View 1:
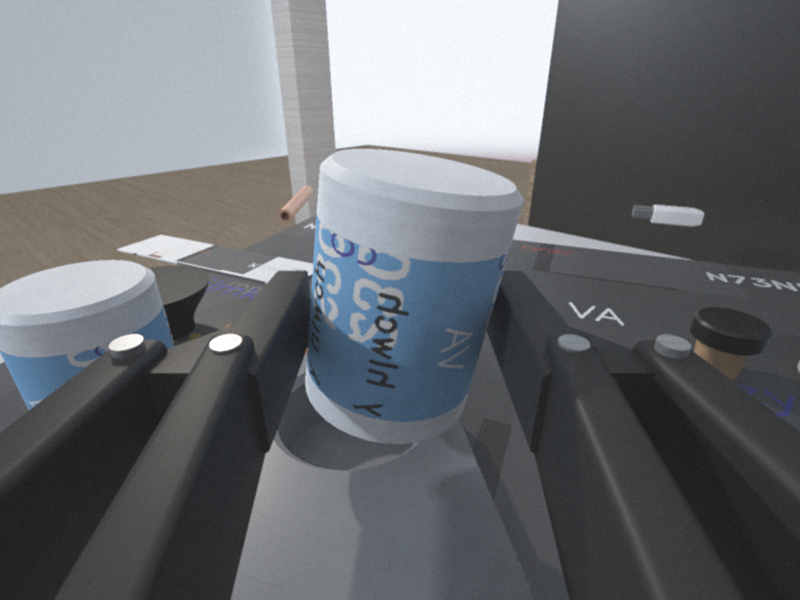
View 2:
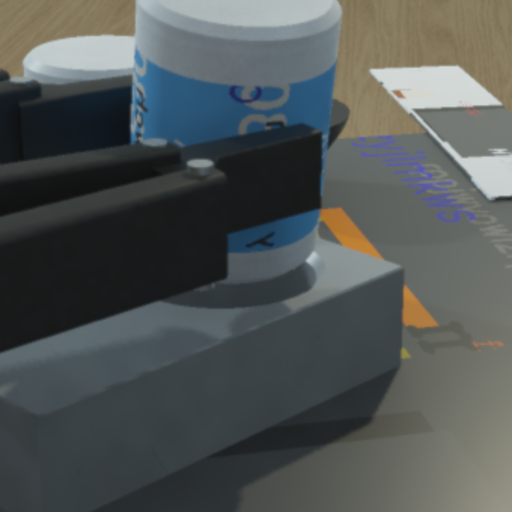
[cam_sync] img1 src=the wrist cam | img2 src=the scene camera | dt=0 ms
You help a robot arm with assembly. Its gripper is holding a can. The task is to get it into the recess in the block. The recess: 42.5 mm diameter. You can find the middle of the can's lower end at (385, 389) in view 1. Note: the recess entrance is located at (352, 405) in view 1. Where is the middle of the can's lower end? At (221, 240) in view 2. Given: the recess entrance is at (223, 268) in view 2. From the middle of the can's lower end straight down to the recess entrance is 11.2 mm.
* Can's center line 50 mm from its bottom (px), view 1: (419, 200)
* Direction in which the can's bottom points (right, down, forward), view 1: [-0.15, 0.88, 0.45]
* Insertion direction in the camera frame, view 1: [0.00, 0.89, 0.45]
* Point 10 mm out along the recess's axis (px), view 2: (223, 226)
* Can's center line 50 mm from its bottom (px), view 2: (238, 22)
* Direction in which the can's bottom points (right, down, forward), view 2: [-0.10, 0.86, 0.51]
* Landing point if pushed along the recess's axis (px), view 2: (222, 288)
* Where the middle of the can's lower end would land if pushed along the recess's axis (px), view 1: (386, 422)
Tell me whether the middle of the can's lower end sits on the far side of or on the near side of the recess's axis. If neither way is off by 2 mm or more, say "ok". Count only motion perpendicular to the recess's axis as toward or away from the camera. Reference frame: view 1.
Near side
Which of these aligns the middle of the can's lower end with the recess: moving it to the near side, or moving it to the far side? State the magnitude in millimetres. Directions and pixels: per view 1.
Far side, 8 mm
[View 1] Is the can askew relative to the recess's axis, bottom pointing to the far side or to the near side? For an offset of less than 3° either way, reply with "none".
none
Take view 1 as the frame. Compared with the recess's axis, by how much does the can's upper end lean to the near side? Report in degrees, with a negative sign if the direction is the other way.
2
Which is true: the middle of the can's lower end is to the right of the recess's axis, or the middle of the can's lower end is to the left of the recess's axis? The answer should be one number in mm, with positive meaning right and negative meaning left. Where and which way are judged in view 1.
9
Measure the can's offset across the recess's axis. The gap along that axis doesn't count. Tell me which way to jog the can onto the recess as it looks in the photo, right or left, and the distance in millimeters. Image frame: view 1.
Left, 9 millimeters
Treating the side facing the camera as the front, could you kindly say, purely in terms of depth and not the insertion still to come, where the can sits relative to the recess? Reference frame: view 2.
In front of it
